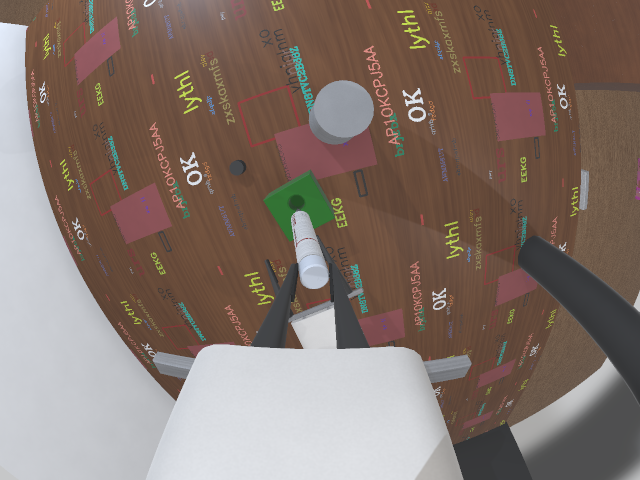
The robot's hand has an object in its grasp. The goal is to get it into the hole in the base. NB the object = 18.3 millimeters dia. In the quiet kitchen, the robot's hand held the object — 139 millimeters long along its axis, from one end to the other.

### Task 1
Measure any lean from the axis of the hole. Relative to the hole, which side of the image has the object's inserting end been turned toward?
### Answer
Left

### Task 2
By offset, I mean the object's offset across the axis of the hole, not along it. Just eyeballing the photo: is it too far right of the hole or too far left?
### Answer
It's too far right.
